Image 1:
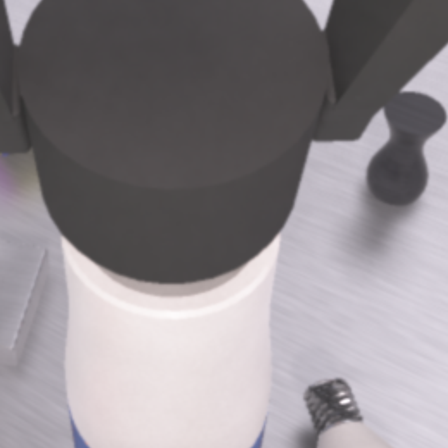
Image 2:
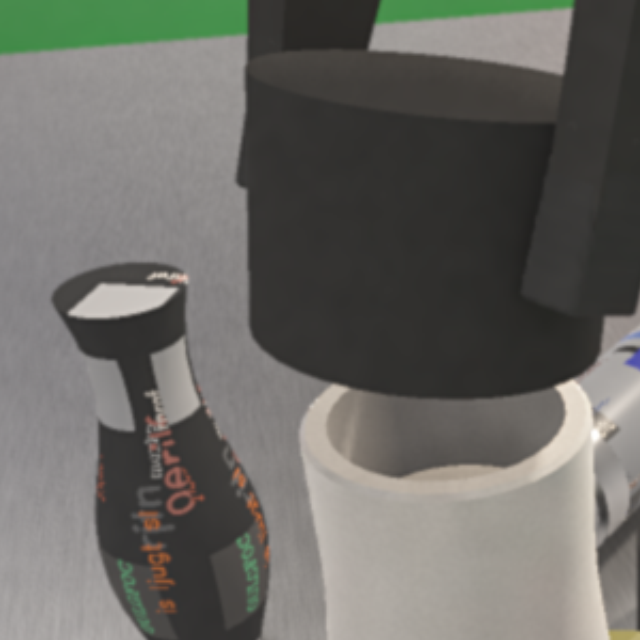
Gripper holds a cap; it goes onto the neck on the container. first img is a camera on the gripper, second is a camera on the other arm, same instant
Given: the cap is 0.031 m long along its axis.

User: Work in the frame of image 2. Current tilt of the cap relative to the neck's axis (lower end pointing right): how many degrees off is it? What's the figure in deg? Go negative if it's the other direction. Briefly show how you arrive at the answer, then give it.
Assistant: Lower end at (429, 332)
30 mm back along its center line: (442, 89)
If it were straight, that would be at (405, 96)
The difference has a component of 37.6 px right
At about 8.74 px/mm, that's 37.6 / 8.74 = 4.3 mm
Its top leans asin(4.3 / 30) = 8° that way, so its lower end points left
Final answer: -8

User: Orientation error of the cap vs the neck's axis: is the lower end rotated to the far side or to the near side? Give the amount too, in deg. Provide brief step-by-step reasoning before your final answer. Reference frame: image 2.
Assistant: If it were straight, the cap would be seen about 63° from end-on
It's seen about 70° from end-on
Its top leans 70 - 63 = 7° to the far side, so its lower end points to the near side
Final answer: near side, 7°

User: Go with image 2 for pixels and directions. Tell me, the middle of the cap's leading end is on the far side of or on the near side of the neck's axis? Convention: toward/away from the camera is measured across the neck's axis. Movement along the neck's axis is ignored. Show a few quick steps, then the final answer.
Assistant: Image 2: lower end at (429, 332), neck at (446, 414)
Image 1: lower end at (167, 164), neck at (169, 220)
Let g be the gap along the axis, d the offset away from image 2's camera, and s the offset to the right in image 2
s ≈ -1.2 mm
In image 2 it looks 10.6 mm out along the axis: 0.86 g + 0.51 d = 10.6
In image 1 it looks 9.6 mm out along the axis: 0.61 g - 0.46 d - 0.64 s = 9.6
Solving: g = 13.3 mm, d = -1.6 mm
Final answer: near side

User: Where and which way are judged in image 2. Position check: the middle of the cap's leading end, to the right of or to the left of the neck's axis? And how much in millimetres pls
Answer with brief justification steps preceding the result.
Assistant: Lower end at (429, 332), neck at (446, 414)
Gap along the axis ≈ 13.2 mm
Pushed straight on, it lands at (438, 420)
Its miss has a component of 9.0 px left
Scale that way ≈ 7.49 px/mm
Offset = 9.0 / 7.49 = 1.2 mm
Final answer: left, 1.2 mm
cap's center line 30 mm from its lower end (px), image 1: (170, 57)
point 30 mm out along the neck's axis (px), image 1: (170, 102)
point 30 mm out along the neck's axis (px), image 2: (426, 201)
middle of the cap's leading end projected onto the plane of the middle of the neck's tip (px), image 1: (166, 212)

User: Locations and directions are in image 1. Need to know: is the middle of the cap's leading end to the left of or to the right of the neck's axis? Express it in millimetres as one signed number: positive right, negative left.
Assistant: -0.5

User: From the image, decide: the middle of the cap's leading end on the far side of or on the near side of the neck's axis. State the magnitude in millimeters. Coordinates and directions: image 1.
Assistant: far side, 1.8 mm

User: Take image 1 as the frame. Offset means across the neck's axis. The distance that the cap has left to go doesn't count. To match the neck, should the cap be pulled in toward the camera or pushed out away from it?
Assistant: Pulled in
